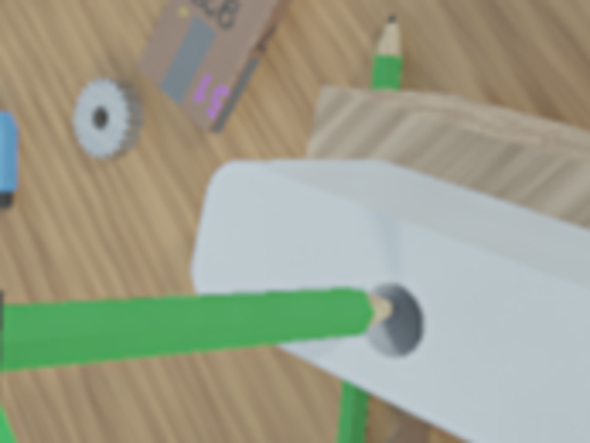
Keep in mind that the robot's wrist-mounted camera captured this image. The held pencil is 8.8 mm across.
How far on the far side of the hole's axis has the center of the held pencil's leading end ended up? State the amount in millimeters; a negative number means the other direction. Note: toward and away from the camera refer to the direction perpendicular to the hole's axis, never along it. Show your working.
Leading end at [394, 307], hole at [391, 320]
Gap along the axis ≈ 2.5 mm
Pushed straight in, it lands at [402, 306]
Its miss has a component of 13.5 px towards the camera
Scale that way ≈ 4.93 px/mm
Offset = 13.5 / 4.93 = 2.7 mm
Final answer: -2.7

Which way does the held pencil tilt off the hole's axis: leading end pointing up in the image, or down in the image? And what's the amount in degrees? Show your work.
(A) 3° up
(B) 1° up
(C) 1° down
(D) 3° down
Leading end at [394, 307]
50 mm back along its center line: [186, 323]
If it were straight, that would be at [195, 341]
The difference has a component of 19.6 px up in the image
At about 7.35 px/mm, that's 19.6 / 7.35 = 2.7 mm
Its rear end leans asin(2.7 / 50) = 3° that way, so its leading end points down in the image
Final answer: D
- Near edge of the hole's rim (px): [423, 314]
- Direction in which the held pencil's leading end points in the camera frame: [0.71, 0.09, 0.69]
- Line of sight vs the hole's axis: 34°
